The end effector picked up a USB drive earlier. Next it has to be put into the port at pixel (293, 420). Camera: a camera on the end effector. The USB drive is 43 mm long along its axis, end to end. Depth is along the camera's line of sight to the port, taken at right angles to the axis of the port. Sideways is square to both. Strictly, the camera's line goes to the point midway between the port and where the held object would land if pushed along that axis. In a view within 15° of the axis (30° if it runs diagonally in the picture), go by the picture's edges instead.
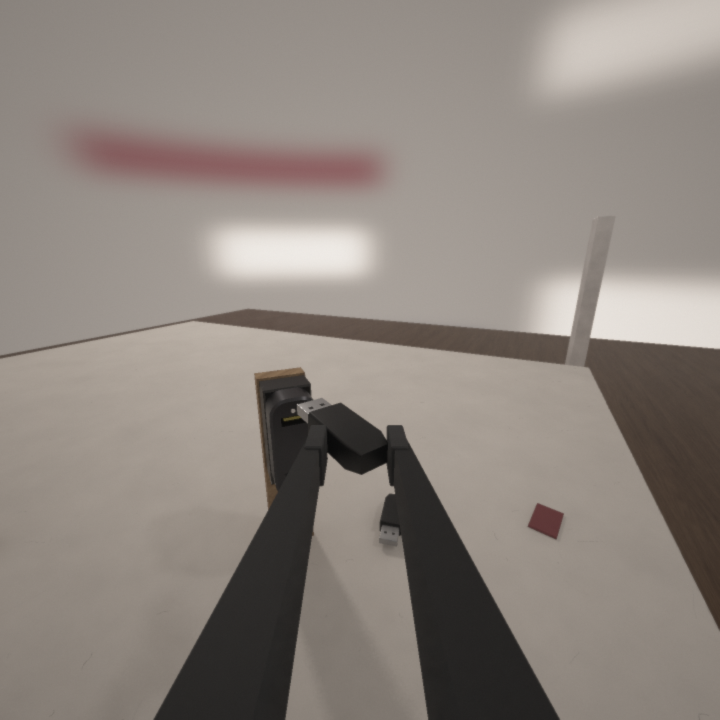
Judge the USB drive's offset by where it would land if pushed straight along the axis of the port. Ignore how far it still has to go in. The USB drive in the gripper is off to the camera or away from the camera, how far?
To the camera, 16.4 mm.
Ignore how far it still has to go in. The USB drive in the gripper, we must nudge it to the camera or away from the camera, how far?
Away from the camera, 16.4 mm.
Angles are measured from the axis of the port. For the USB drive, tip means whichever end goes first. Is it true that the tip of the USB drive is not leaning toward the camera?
No
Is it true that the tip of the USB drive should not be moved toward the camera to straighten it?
Yes
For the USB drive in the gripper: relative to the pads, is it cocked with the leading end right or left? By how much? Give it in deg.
left, 37°
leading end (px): (309, 405)
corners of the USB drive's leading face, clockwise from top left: (296, 404), (322, 397), (322, 406), (297, 414)
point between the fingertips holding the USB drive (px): (356, 442)
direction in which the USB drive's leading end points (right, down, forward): [-0.60, -0.30, 0.74]
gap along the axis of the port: 25.7 mm
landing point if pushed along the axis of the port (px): (295, 384)
